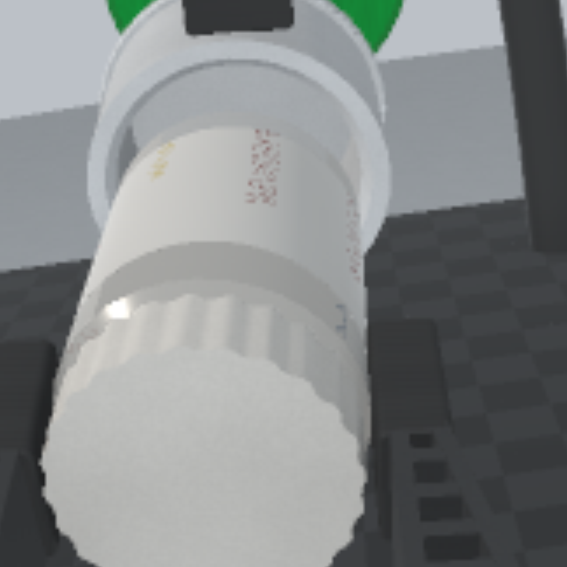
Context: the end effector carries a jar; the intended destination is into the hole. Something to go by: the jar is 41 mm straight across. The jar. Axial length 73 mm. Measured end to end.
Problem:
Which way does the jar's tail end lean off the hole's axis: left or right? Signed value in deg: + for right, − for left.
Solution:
-2
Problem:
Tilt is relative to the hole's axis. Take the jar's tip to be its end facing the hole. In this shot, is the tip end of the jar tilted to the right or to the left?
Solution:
It's tilted to the right.
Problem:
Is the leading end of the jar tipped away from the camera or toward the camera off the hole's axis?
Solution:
away
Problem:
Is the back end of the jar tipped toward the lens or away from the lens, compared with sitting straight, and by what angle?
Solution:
Toward the lens, 2°
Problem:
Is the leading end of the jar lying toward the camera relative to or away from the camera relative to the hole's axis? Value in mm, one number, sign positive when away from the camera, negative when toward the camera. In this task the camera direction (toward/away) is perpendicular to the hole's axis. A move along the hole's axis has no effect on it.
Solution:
0.4
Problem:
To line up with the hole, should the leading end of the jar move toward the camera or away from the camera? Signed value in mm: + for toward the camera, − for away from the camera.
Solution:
0.4
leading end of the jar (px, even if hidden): (237, 222)
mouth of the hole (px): (238, 184)
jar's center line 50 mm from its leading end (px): (215, 383)
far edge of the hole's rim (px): (233, 290)
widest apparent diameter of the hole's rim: 246 px
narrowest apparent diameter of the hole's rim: 220 px
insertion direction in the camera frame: [-0.05, -0.51, 0.86]
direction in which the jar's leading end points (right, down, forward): [-0.01, -0.48, 0.88]
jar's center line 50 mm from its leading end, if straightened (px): (229, 395)
